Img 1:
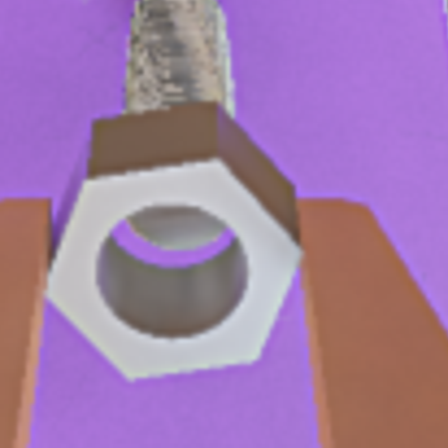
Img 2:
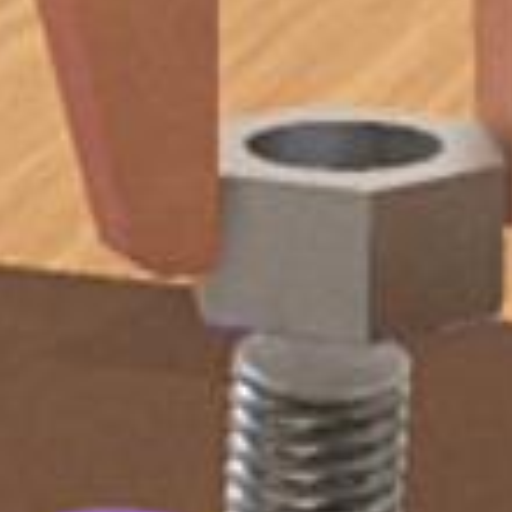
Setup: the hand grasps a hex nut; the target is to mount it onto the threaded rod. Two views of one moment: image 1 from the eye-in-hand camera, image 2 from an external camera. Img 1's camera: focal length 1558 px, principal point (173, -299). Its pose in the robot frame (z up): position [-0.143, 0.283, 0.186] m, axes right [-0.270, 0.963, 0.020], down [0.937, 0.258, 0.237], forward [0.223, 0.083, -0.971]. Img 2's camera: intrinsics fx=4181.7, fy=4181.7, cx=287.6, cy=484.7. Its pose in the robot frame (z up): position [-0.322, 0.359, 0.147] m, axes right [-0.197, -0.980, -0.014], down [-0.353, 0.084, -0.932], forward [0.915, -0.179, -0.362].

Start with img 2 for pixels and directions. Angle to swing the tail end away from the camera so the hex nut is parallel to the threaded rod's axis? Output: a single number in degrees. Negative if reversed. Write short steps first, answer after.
If it were straight, the hex nut would be seen about 66° from end-on
It's seen about 73° from end-on
Its tail end leans 73 - 66 = 7° away from the camera, so its leading end points toward the camera
So: -7

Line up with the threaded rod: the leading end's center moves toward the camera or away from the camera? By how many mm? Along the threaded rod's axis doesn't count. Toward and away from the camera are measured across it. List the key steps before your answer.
Img 2: leading end at (342, 297), threaded rod at (322, 355)
Img 1: leading end at (173, 202), threaded rod at (179, 193)
Let g be the gap along the axis, d the offset away from img 2's camera, and s the offset to the right in img 2
s ≈ 1.1 mm
In img 2 it looks 3.8 mm out along the axis: 0.91 g + 0.42 d = 3.8
In img 1 it looks 0.8 mm out along the axis: 0.42 g + 0.79 d - 0.45 s = 0.8
Solving: g = 4.5 mm, d = -0.8 mm
So: away, 0.8 mm
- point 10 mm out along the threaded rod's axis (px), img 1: (179, 244)
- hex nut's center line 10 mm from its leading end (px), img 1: (172, 270)
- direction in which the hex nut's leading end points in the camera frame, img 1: [0.01, -0.26, 0.97]
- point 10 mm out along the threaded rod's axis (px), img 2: (331, 214)
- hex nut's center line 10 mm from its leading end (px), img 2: (344, 148)
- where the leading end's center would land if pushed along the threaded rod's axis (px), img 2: (338, 361)
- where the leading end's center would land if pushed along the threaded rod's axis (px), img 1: (173, 180)

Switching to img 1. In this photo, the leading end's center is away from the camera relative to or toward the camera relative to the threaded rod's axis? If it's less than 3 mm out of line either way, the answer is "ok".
ok
